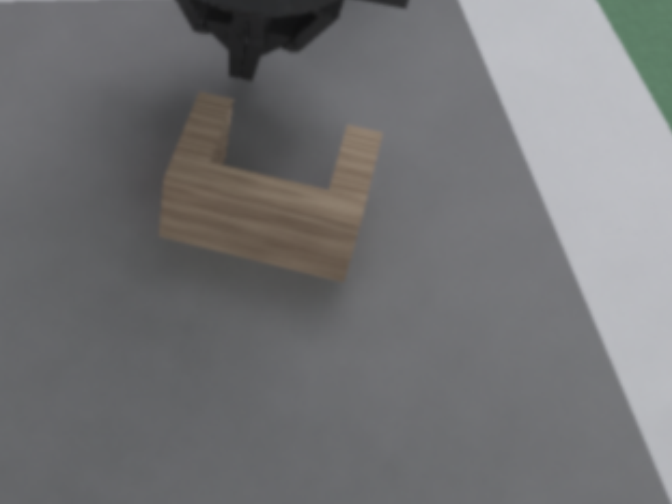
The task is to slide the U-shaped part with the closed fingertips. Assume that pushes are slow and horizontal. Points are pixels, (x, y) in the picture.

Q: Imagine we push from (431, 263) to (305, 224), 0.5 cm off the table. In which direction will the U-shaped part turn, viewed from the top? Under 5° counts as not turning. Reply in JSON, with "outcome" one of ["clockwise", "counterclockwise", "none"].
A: {"outcome": "none"}
